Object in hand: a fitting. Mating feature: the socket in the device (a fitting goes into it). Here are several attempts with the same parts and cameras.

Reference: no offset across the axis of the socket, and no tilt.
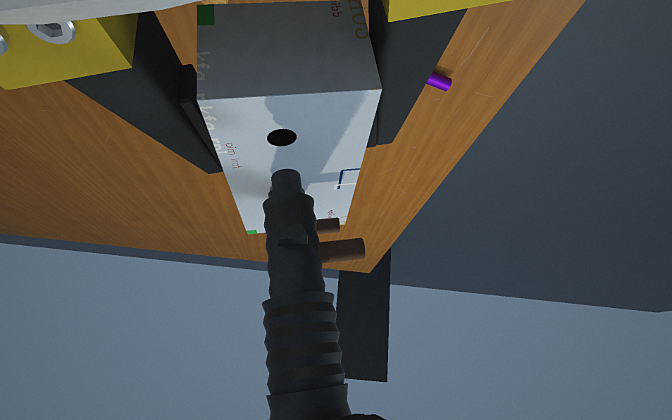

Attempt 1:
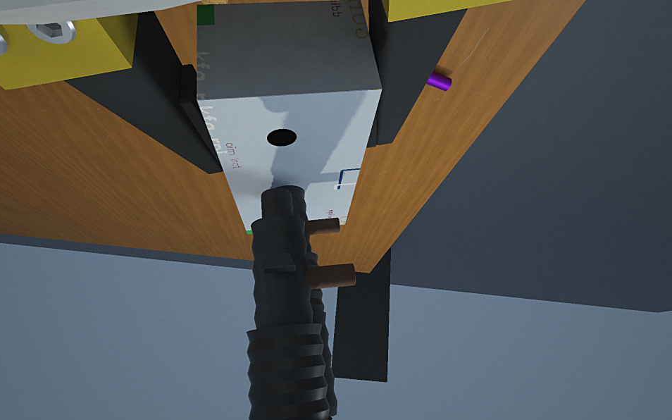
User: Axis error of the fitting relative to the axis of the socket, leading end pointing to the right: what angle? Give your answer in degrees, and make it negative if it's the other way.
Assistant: 1
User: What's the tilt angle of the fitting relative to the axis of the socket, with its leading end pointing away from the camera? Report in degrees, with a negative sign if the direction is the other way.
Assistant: -3

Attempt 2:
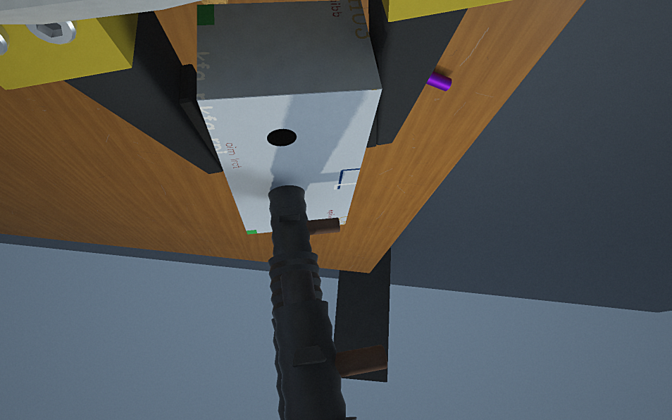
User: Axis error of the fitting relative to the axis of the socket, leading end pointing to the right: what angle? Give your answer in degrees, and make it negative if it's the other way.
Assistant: -2
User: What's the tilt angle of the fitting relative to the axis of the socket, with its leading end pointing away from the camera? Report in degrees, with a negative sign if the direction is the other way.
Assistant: 2

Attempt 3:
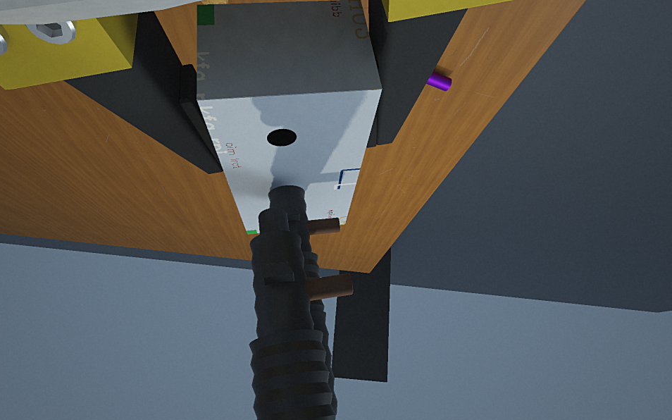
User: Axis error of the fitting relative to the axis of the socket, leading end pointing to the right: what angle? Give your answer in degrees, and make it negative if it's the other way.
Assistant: -2
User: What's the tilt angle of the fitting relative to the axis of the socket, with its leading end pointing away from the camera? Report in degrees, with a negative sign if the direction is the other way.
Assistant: 6

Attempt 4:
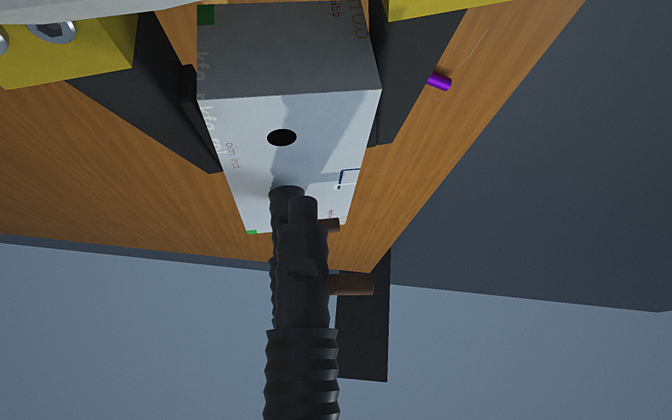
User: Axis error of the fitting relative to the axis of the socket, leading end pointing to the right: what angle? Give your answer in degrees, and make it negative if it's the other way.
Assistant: 6
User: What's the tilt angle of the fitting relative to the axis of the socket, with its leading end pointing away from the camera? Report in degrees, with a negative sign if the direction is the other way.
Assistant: -1

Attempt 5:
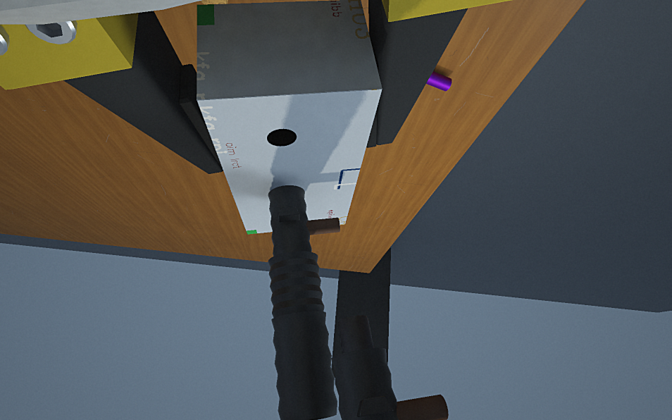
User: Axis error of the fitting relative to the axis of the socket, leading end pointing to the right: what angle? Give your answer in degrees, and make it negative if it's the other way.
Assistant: -1
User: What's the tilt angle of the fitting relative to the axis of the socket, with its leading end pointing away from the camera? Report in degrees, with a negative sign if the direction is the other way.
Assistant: 6

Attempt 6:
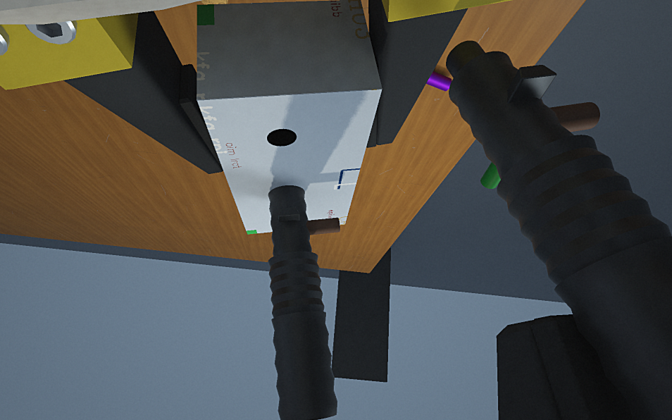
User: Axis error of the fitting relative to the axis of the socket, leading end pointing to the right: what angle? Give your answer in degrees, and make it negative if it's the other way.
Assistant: -9
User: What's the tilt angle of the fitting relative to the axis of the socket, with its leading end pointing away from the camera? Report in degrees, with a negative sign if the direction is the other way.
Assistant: 7

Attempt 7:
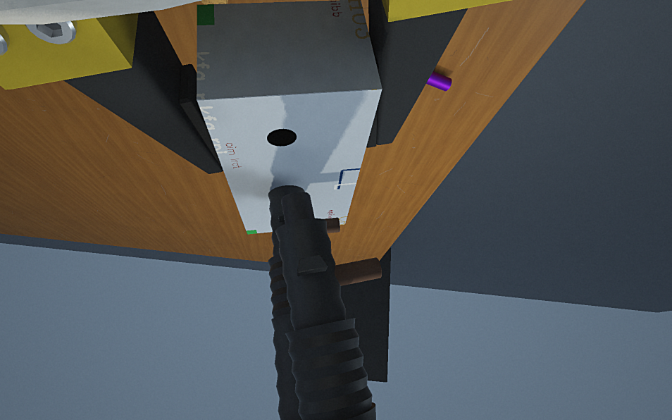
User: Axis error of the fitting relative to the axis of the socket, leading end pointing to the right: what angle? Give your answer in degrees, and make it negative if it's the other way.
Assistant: -4
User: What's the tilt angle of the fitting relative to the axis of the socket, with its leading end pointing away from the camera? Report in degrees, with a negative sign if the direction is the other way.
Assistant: -5
